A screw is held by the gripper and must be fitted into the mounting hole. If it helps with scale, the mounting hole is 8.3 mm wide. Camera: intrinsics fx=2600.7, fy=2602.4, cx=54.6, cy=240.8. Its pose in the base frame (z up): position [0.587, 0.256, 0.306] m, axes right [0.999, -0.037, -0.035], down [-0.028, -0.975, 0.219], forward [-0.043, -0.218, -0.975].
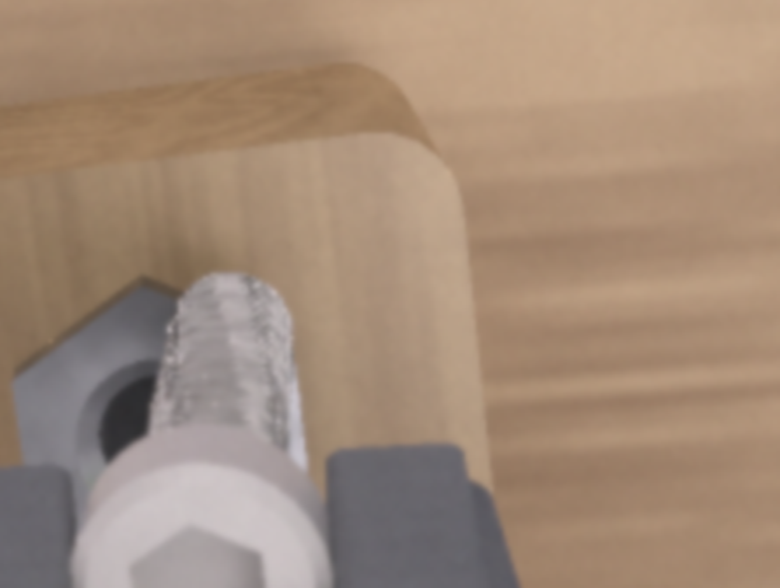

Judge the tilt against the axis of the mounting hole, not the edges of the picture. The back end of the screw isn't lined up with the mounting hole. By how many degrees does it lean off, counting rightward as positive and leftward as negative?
-4°

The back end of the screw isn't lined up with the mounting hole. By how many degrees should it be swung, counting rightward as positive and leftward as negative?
+4°

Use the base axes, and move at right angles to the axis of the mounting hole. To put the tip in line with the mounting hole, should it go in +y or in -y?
-y
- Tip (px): (231, 330)
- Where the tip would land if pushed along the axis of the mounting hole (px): (230, 323)
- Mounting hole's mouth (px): (162, 442)

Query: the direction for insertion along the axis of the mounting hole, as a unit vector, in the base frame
[0.00, 0.00, -1.00]

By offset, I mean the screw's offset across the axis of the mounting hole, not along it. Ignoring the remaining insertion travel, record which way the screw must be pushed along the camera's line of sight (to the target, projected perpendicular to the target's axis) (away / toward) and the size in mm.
Away, 7.7 mm

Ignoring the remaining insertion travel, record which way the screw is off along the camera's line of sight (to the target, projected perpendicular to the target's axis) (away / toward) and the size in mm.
Toward, 7.7 mm
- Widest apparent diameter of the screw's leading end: 120 px
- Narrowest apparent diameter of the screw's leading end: 115 px

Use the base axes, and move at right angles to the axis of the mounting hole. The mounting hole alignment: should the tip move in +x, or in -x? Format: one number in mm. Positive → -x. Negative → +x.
4.6

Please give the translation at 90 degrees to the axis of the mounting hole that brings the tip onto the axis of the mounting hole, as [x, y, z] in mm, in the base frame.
[-4.6, -7.9, 0.0]
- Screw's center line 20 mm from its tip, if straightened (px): (242, 419)
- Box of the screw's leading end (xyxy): [171, 271, 291, 387]
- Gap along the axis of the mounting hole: 1.6 mm
